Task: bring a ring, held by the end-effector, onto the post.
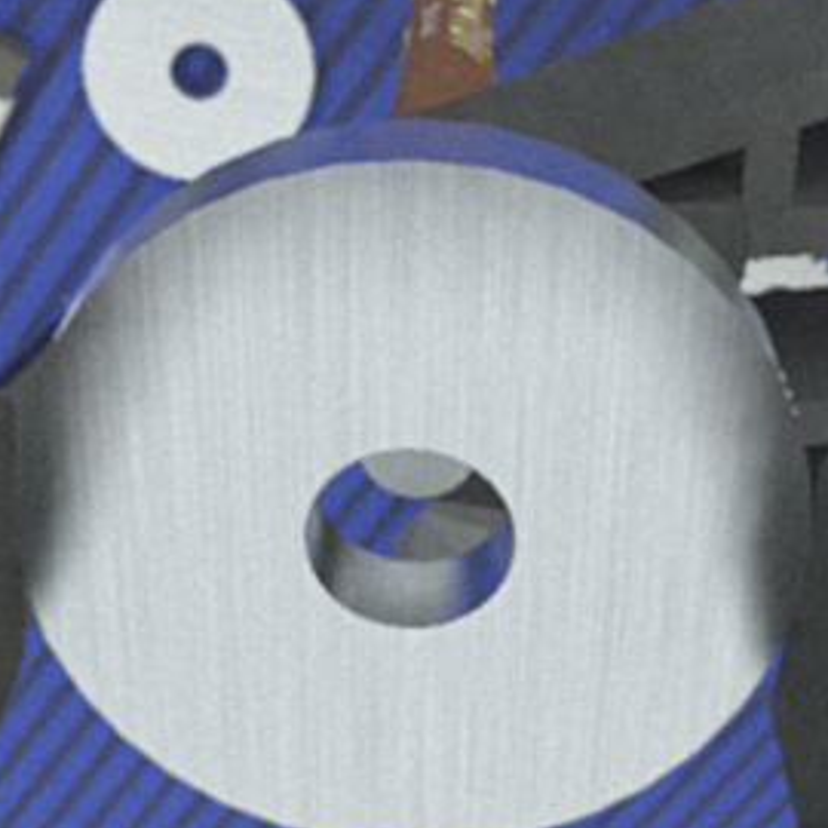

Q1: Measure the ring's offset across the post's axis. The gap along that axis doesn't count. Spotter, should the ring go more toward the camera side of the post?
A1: Yes

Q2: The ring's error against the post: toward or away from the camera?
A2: Away
